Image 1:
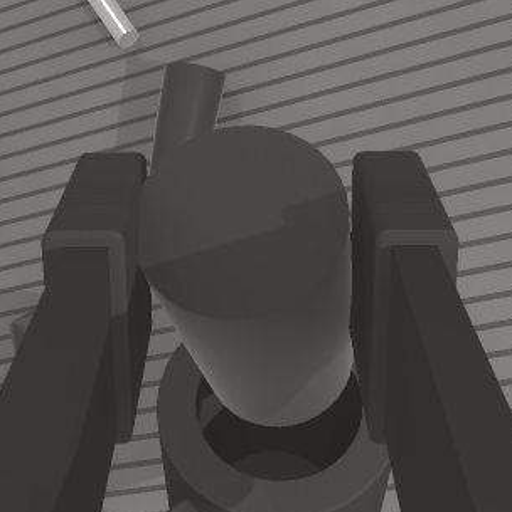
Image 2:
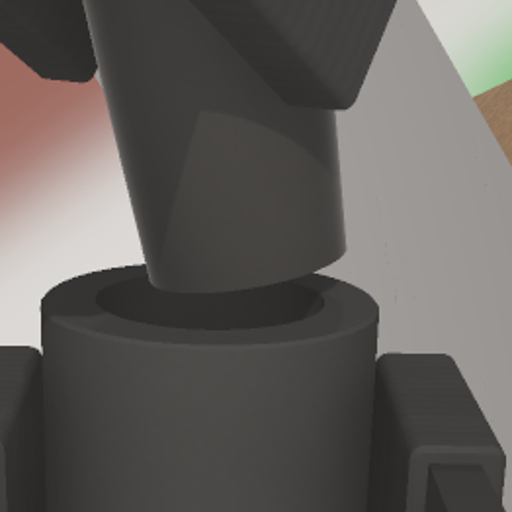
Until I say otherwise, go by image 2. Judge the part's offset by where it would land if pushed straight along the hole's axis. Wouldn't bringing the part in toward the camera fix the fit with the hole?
Yes
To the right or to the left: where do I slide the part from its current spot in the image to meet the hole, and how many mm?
To the left, 4 mm
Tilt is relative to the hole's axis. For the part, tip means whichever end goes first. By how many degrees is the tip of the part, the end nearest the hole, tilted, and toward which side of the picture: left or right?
10.6° to the right
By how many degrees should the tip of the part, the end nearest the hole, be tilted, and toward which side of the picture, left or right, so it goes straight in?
10.6° to the left
